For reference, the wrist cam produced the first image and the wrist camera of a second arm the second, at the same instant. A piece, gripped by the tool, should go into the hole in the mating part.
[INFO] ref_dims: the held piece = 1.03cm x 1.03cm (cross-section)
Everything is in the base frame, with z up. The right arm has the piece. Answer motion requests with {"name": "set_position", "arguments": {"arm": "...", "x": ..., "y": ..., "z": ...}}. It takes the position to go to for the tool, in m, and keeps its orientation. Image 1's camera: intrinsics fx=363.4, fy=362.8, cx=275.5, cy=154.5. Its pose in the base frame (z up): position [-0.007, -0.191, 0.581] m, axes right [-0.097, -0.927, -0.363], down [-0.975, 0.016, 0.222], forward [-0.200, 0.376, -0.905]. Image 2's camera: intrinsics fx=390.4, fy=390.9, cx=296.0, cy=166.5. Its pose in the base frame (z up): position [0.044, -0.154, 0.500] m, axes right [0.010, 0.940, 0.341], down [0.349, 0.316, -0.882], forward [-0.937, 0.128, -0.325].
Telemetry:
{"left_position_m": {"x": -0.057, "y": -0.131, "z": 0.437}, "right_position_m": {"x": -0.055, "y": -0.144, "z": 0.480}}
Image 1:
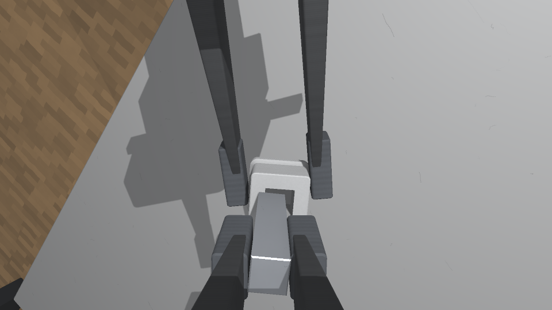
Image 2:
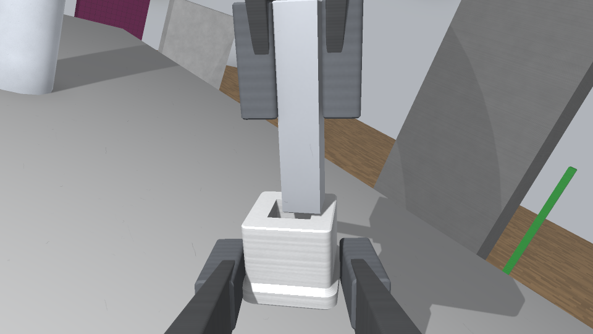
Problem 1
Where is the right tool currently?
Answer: {"x": -0.055, "y": -0.144, "z": 0.480}
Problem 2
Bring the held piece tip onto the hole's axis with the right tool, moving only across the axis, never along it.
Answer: {"name": "set_position", "arguments": {"arm": "right", "x": -0.055, "y": -0.147, "z": 0.479}}
